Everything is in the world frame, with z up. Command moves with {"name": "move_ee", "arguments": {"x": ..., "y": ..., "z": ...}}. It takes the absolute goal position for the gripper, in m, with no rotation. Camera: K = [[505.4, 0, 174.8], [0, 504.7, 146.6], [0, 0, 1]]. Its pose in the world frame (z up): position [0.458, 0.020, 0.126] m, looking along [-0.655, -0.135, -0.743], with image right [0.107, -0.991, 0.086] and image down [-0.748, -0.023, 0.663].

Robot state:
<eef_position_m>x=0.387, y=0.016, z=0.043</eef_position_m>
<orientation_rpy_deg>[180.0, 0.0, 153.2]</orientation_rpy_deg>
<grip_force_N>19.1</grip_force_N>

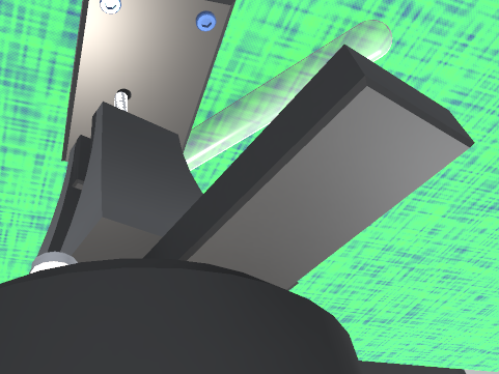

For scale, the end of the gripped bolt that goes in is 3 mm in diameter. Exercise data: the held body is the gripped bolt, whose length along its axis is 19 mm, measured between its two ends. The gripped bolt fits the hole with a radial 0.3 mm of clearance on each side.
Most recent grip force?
19.1 N
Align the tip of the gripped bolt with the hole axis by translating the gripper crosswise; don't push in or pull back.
{"name": "move_ee", "arguments": {"x": 0.386, "y": 0.015, "z": 0.043}}
